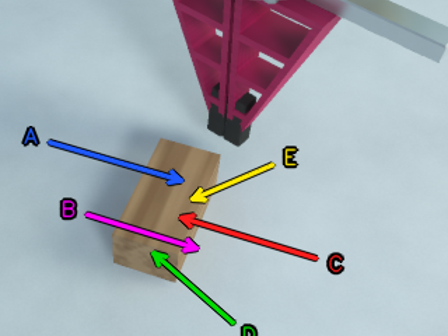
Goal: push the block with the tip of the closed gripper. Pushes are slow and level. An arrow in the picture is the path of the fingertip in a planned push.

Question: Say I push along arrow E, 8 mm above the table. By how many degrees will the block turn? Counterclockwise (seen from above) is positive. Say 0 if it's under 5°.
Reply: 13
